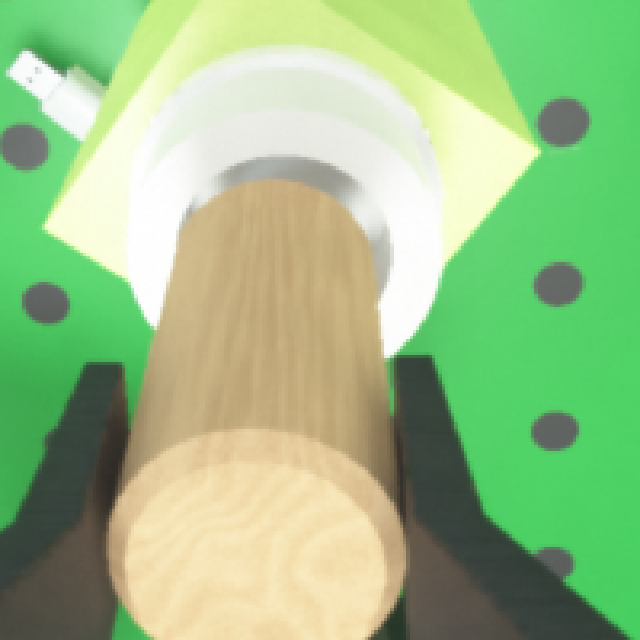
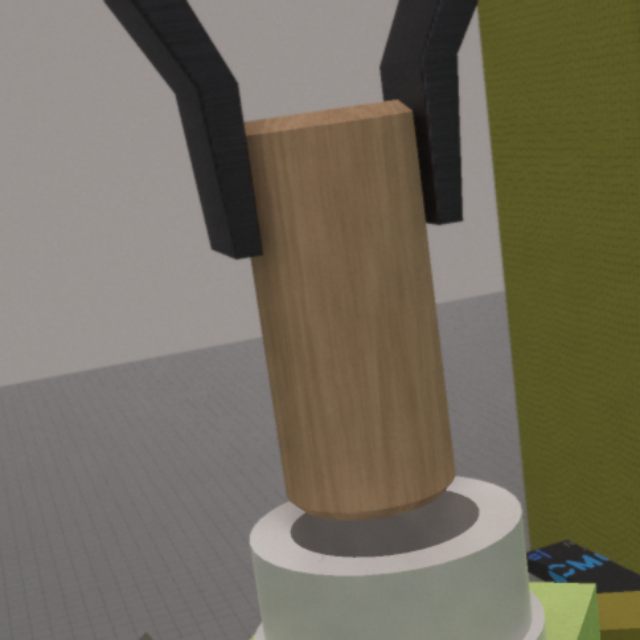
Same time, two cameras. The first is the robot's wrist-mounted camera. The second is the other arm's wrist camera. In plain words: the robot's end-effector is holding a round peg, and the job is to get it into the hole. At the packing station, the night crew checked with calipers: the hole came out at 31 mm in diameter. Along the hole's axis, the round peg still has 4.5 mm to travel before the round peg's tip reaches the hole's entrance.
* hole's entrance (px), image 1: (283, 256)
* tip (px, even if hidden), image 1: (273, 266)
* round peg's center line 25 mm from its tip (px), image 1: (267, 362)
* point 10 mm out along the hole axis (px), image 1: (282, 290)
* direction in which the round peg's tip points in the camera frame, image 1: [0.05, -0.34, 0.94]
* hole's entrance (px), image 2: (384, 519)
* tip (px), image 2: (372, 494)
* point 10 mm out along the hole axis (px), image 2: (376, 461)
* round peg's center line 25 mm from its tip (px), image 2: (351, 344)
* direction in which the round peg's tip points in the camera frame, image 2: [0.14, 0.97, 0.21]
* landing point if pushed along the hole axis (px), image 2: (375, 520)
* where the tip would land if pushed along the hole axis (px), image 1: (274, 252)
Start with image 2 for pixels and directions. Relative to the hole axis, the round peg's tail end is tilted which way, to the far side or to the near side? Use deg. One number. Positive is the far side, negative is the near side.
1
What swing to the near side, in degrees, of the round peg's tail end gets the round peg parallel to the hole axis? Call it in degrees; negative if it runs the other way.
1
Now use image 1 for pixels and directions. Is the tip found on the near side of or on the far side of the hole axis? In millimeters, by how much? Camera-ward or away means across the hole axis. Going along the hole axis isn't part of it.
1 mm to the near side
